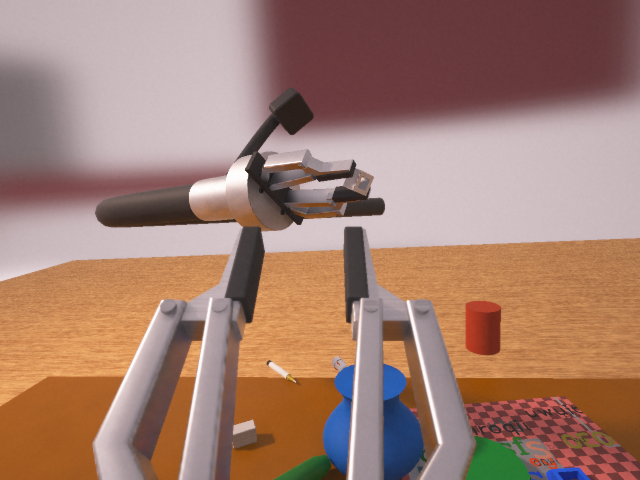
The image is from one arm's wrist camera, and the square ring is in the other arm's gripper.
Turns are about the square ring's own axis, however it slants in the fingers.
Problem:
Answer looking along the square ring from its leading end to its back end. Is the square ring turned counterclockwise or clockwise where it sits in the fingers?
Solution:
counterclockwise
